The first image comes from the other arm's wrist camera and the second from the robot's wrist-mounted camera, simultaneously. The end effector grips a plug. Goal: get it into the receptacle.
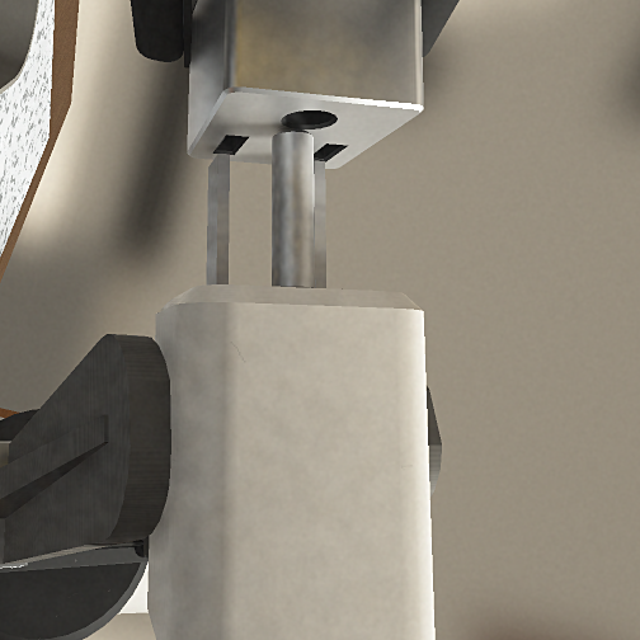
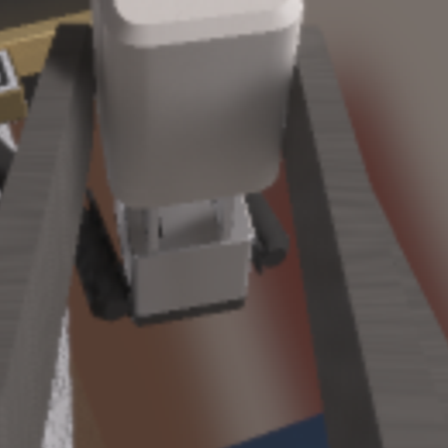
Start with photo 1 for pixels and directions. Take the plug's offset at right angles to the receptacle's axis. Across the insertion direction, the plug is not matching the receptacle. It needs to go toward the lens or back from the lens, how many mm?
Toward the lens, 3 mm.
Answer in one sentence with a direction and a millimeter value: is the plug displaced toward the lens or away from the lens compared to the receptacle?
It is displaced 3 mm away from the lens.
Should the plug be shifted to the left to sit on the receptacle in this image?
No
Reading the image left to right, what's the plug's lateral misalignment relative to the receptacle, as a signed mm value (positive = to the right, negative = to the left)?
-2 mm
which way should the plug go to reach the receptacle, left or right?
right
